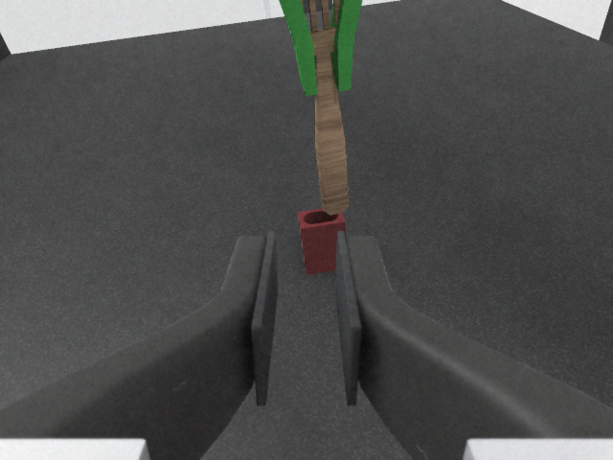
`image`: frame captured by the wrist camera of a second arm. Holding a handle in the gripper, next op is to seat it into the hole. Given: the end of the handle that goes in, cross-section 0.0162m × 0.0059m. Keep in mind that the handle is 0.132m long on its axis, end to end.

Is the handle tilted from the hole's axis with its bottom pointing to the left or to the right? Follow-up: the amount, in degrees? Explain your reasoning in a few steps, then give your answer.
Bottom at [336, 212]
50 mm back along its center line: [329, 139]
If it were straight, that would be at [330, 136]
The difference has a component of 1.4 px to the left
At about 1.91 px/mm, that's 1.4 / 1.91 = 0.7 mm
Its upper end leans asin(0.7 / 50) = 1° that way, so its bottom points to the right
Answer: 1° right
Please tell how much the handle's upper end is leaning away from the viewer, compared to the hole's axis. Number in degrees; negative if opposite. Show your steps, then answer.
If it were straight, the handle would be seen about 53° from end-on
It's seen about 50° from end-on
Its upper end leans 53 - 50 = 3° toward the viewer, so its bottom points away from the viewer
Answer: -3
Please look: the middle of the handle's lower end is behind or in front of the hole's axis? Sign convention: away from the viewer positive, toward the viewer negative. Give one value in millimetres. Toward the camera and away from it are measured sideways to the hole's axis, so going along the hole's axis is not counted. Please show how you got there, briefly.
Bottom at [336, 212], hole at [320, 216]
Gap along the axis ≈ 12.0 mm
Pushed straight in, it lands at [337, 227]
Its miss has a component of 12.1 px toward the viewer
Scale that way ≈ 0.98 px/mm
Offset = 12.1 / 0.98 = 12.3 mm
Answer: -12.3
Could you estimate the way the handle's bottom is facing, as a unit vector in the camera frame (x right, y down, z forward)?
[0.11, 0.74, 0.67]
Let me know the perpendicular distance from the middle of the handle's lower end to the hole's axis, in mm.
15.7
